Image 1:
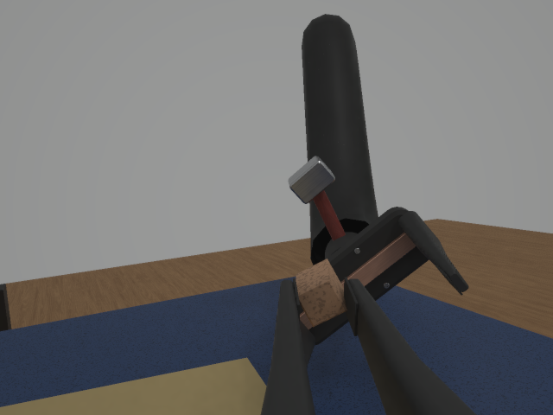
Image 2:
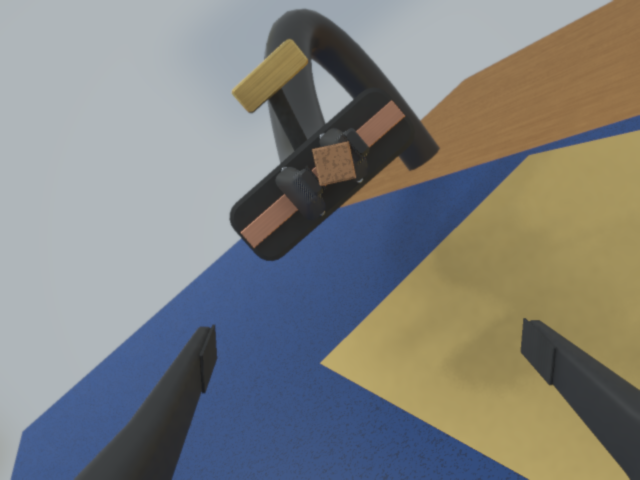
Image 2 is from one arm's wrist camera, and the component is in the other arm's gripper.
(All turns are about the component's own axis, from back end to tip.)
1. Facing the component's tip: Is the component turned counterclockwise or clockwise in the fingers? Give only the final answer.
clockwise
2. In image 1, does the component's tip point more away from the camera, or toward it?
away
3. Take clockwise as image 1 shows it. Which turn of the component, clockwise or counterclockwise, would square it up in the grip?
clockwise
